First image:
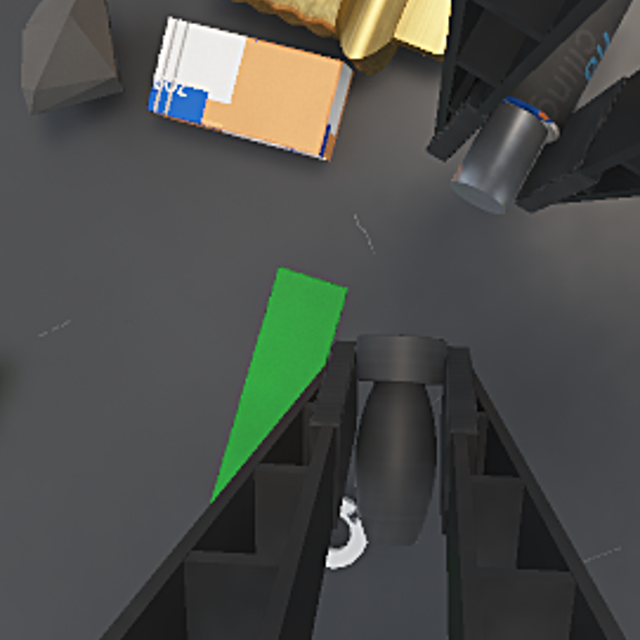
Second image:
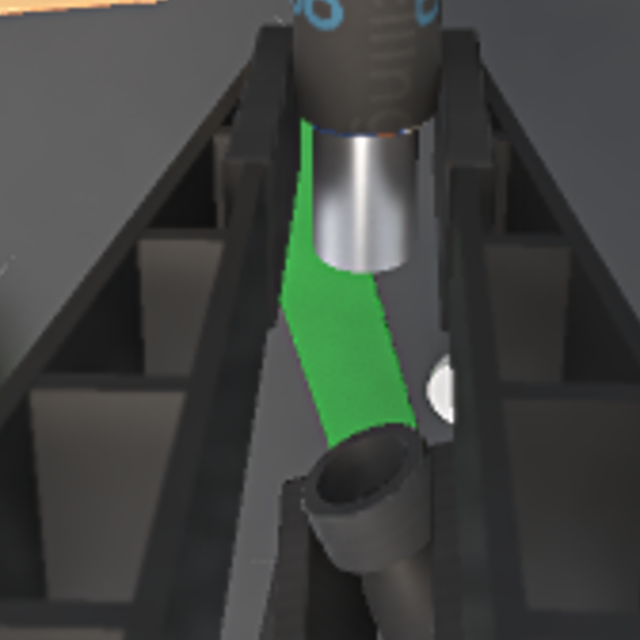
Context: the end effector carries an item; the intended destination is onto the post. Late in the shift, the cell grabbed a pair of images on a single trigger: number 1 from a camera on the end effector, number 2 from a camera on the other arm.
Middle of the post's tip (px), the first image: [477, 198]
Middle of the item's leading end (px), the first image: [402, 338]
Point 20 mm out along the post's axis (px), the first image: [432, 281]
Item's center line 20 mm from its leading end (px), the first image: [396, 438]
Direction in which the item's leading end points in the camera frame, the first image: [0.05, -0.99, 0.12]
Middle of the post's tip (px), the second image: [364, 244]
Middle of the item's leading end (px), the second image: [362, 468]
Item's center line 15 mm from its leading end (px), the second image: [407, 556]
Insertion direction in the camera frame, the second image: [0.01, -0.94, -0.33]
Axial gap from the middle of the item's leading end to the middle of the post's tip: 33.2 mm
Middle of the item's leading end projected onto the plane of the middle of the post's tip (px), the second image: [364, 250]
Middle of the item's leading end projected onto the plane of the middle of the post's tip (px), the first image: [479, 197]
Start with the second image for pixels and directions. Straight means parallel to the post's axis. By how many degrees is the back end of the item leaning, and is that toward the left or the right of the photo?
24.9°, toward the right.
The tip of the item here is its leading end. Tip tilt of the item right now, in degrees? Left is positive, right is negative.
+24.9°
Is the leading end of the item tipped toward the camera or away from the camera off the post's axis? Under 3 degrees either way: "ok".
Away
